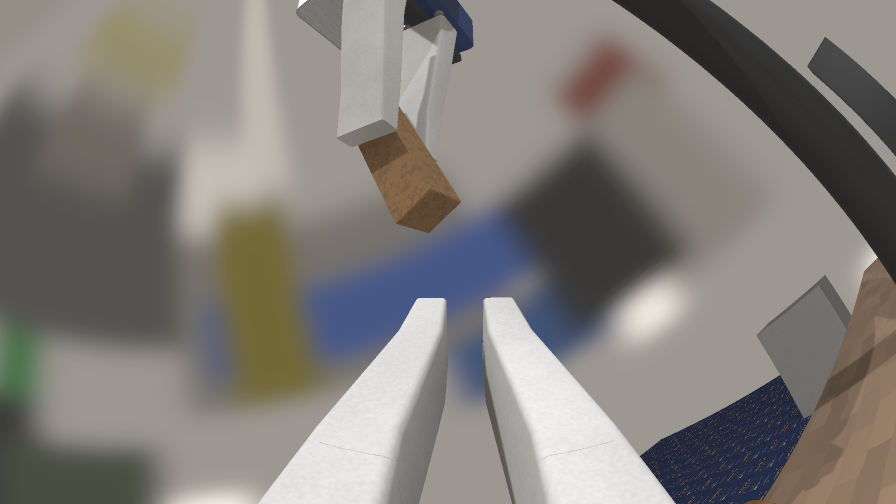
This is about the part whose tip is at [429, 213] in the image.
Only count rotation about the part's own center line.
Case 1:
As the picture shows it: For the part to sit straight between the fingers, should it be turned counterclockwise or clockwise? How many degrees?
clockwise, 8°
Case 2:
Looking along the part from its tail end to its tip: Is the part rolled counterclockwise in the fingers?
no
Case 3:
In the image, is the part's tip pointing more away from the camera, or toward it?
toward
